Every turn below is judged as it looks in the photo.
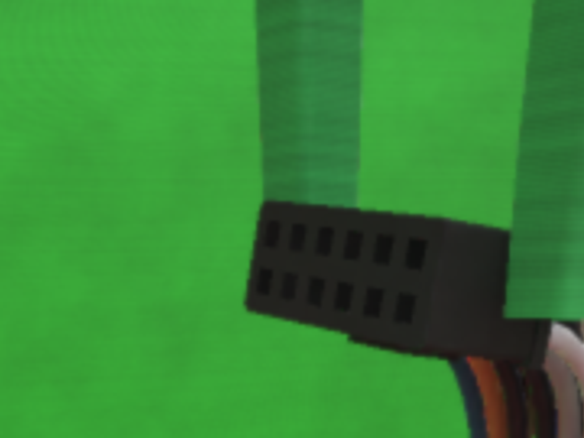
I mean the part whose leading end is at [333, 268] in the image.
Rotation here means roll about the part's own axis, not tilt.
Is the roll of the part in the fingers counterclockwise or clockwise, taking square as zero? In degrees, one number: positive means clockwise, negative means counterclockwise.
6
